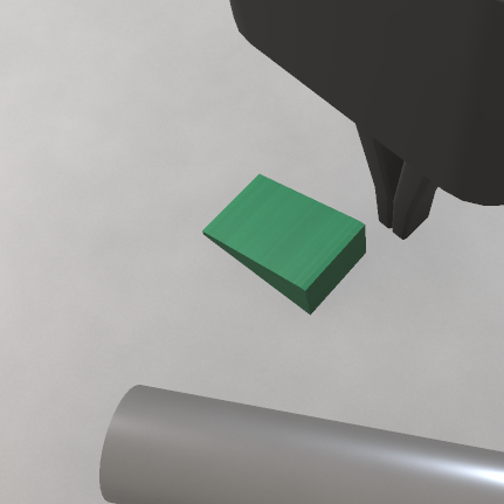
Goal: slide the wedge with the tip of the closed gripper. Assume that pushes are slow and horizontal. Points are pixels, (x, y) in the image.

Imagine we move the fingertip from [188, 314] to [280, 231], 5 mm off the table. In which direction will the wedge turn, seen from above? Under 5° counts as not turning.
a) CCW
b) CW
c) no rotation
b
